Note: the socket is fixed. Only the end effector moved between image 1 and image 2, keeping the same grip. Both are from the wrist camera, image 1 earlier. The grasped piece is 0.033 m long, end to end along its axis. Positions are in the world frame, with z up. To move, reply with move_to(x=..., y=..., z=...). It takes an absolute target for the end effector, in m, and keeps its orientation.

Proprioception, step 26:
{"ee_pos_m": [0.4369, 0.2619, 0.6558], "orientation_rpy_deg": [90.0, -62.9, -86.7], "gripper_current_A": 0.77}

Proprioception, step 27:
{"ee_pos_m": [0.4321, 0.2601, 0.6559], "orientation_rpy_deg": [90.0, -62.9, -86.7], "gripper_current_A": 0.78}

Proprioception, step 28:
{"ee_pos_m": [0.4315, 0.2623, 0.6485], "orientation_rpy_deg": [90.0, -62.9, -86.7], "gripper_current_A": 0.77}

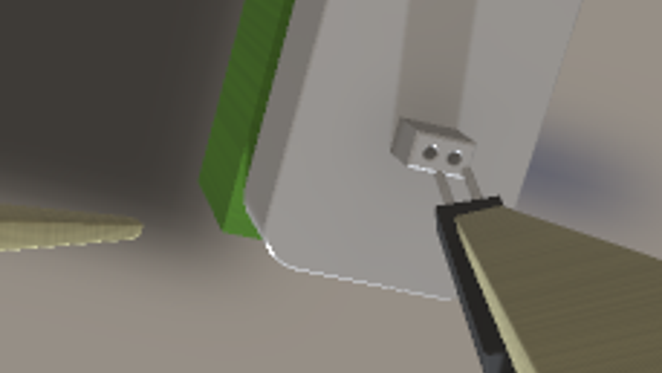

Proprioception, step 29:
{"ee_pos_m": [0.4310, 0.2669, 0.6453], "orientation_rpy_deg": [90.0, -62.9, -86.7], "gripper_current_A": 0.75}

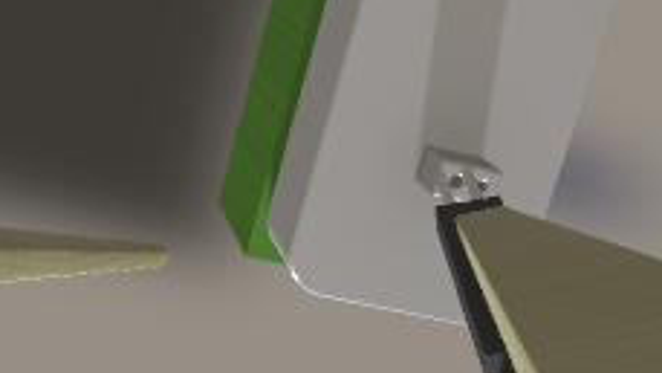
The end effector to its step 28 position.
move_to(x=0.4315, y=0.2623, z=0.6485)
